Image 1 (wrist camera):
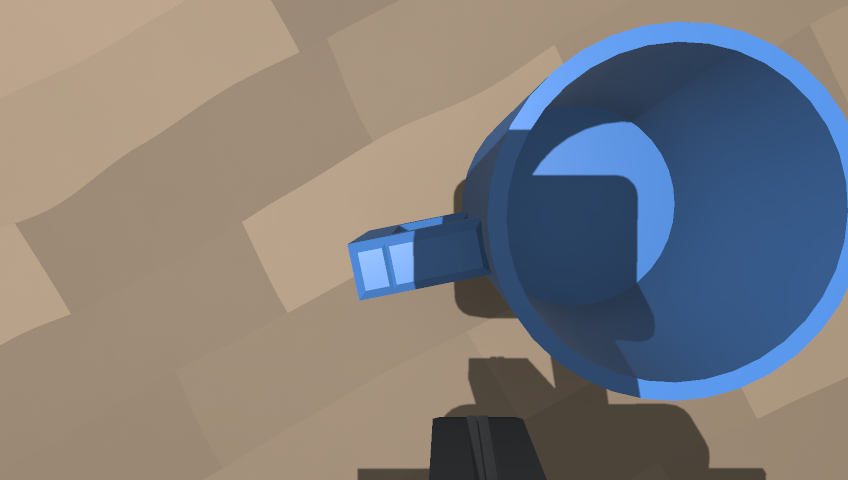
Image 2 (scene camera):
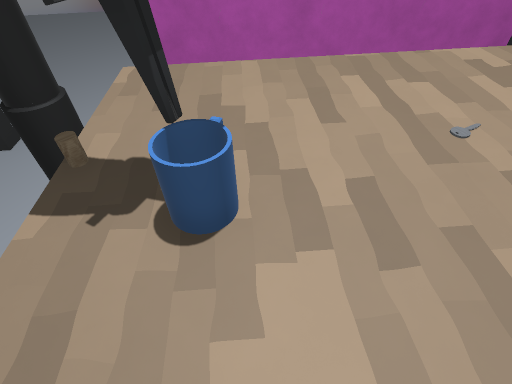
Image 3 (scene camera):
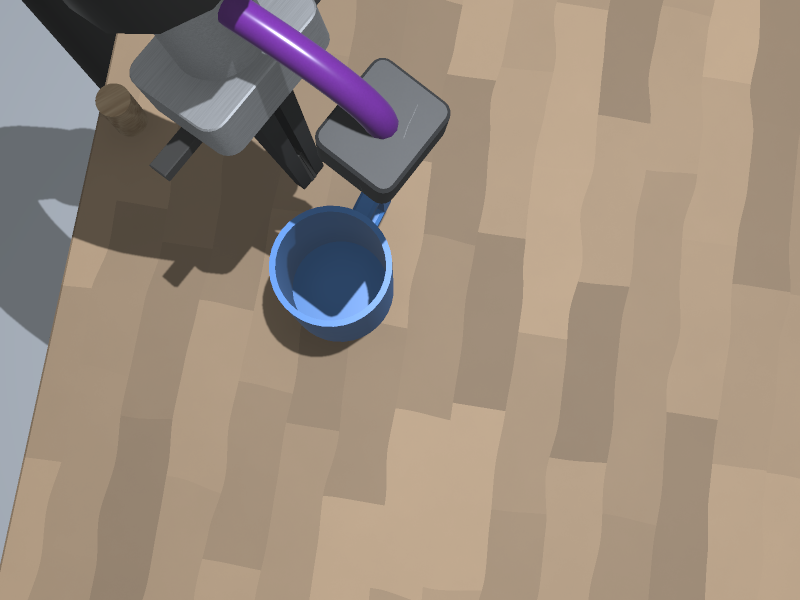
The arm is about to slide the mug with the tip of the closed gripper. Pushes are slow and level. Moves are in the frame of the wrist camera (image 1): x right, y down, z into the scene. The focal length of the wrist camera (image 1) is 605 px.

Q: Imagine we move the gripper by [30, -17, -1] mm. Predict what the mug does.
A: It slides, and turns counterclockwise by about 20° (seen from above).

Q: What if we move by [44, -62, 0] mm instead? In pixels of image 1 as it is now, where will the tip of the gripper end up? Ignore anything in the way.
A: [692, 126]

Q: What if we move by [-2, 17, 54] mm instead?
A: [453, 427]

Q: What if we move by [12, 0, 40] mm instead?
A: [506, 382]
